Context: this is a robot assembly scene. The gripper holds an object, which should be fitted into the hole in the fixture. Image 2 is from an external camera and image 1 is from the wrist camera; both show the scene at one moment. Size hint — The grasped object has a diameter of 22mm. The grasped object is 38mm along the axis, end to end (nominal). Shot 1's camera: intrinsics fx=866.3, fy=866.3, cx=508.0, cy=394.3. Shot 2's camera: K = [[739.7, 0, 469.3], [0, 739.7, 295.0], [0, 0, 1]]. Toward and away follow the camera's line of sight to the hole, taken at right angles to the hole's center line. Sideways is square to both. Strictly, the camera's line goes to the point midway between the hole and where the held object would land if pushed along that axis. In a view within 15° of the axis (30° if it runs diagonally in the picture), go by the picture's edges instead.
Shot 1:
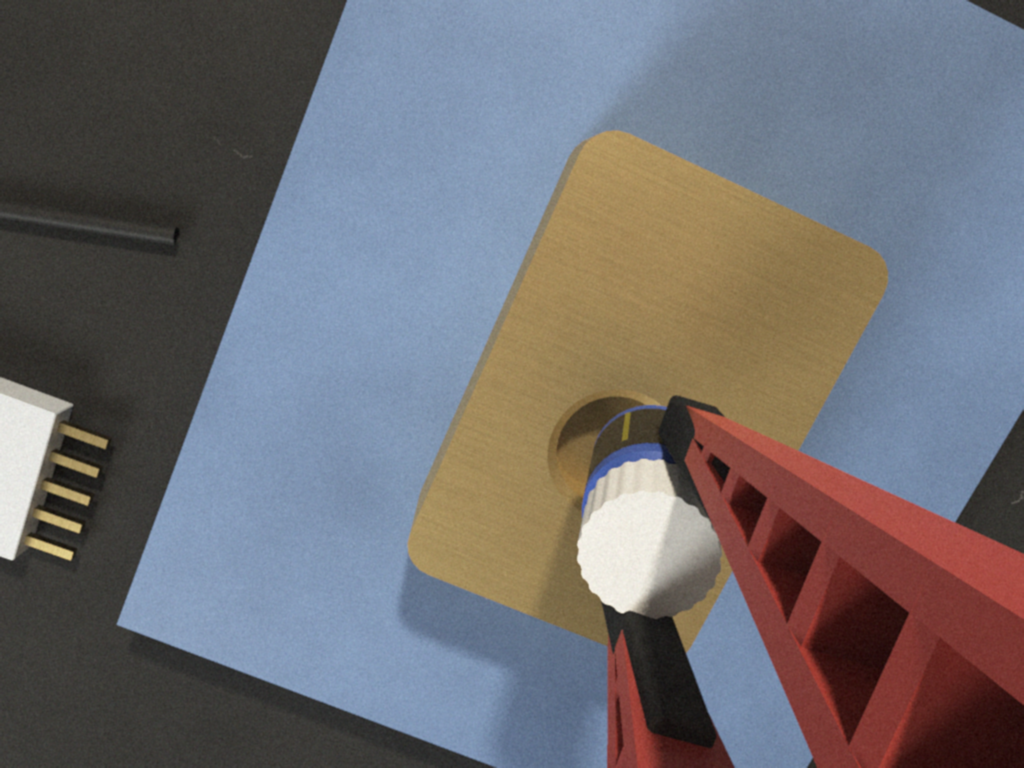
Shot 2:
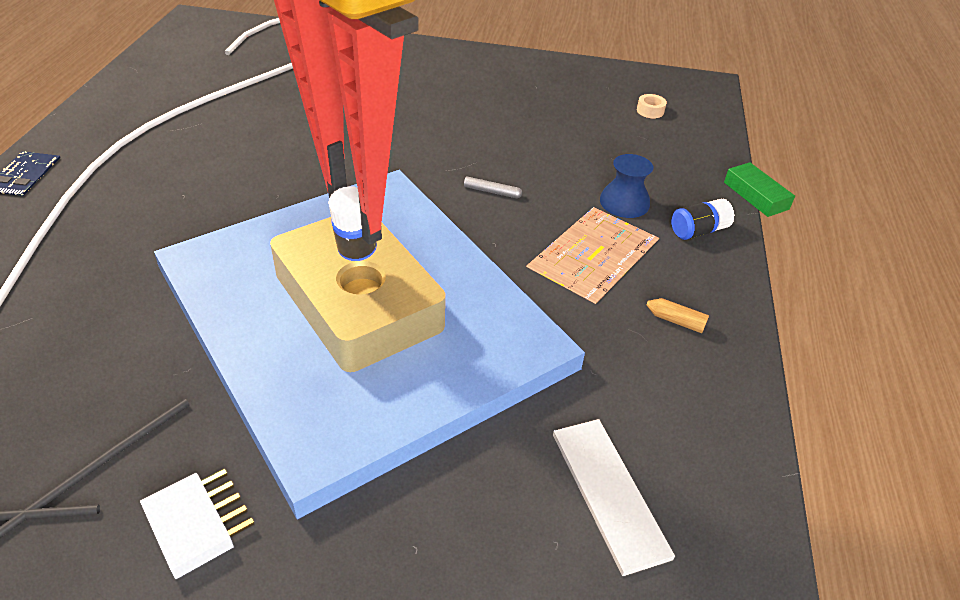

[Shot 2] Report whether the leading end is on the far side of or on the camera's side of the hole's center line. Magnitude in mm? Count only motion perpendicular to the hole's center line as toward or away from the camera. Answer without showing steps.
6.7 mm to the far side
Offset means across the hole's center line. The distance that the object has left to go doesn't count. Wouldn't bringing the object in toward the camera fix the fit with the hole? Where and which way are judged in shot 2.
Yes
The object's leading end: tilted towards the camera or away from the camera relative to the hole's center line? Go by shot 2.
Away
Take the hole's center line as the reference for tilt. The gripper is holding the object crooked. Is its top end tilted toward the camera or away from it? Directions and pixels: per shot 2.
toward
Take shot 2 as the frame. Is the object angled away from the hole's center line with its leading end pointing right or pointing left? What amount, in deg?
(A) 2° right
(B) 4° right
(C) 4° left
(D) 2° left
B
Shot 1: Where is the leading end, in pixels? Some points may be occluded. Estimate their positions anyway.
(652, 457)
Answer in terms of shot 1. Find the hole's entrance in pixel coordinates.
(615, 455)
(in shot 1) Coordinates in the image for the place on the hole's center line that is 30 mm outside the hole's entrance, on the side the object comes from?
(637, 508)
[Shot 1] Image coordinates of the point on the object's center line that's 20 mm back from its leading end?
(650, 502)
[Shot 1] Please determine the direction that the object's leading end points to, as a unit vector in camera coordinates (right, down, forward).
[0.17, -0.31, 0.94]
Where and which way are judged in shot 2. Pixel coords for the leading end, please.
(357, 247)
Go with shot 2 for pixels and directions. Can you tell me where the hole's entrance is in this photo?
(361, 277)
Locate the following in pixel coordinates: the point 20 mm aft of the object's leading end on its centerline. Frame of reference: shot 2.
(353, 224)
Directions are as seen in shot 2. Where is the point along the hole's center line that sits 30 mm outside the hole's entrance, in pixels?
(357, 236)
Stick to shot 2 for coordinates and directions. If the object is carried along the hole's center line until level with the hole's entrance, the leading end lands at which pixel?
(359, 269)
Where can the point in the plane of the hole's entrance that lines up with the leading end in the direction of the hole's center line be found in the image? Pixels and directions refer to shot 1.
(638, 432)
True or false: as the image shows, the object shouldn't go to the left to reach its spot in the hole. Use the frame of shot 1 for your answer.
False
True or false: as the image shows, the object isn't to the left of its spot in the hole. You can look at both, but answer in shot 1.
True
